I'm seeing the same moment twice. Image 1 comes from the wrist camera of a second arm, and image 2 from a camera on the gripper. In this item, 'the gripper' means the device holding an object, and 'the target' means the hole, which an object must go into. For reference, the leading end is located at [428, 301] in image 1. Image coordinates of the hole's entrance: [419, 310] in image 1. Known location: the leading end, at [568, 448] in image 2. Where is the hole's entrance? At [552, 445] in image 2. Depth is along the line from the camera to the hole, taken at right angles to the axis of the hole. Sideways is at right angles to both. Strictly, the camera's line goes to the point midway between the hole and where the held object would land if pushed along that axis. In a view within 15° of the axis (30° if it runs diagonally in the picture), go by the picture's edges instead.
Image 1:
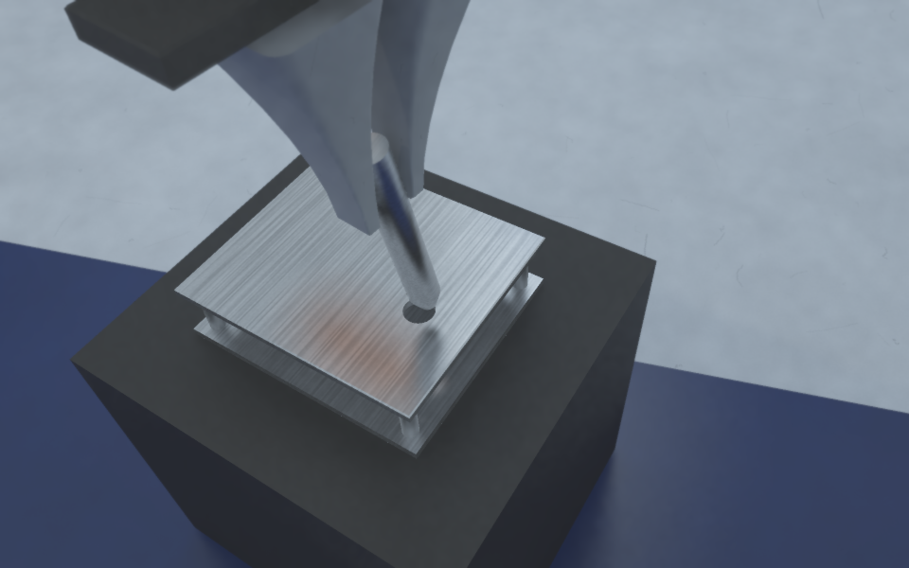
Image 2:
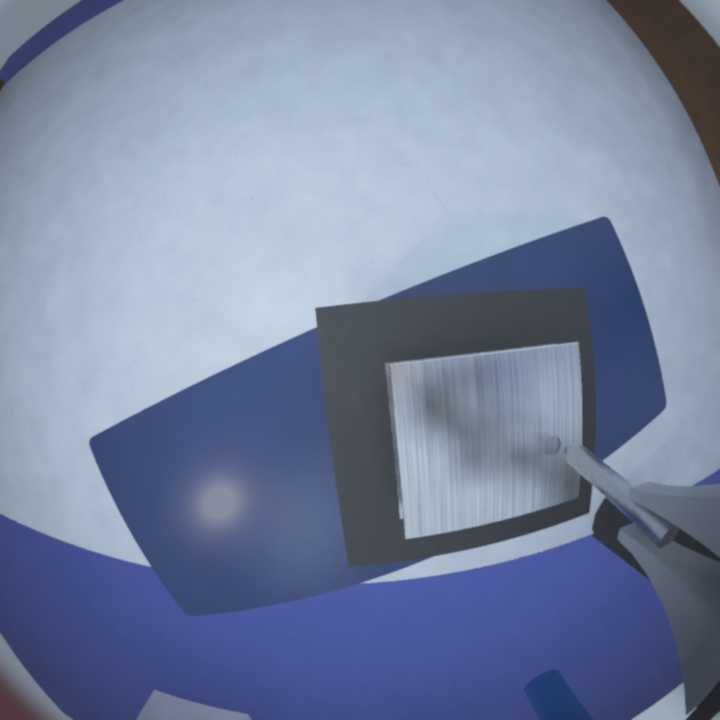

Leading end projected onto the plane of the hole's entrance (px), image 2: [559, 445]
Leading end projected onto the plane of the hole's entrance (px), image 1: [429, 317]
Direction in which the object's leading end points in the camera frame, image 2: [0.00, -0.20, 0.98]
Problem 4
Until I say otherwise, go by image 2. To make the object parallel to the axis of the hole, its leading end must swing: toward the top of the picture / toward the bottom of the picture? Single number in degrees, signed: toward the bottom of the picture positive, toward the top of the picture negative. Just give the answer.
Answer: 10
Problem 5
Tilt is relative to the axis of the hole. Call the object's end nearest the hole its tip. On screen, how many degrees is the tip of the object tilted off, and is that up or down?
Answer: 10°, up
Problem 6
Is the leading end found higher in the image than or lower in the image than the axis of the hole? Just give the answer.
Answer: Higher
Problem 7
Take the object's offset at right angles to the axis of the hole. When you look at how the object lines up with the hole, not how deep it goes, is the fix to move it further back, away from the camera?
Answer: No
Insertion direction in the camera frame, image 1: [0.05, 0.65, 0.76]
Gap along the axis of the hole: 6.9 mm
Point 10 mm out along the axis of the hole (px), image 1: [416, 287]
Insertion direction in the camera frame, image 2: [0.00, -0.01, 1.00]
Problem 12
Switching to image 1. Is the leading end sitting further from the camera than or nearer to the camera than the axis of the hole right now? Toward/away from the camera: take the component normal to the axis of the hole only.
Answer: Nearer
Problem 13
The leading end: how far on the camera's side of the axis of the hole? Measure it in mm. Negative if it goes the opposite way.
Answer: 3.0
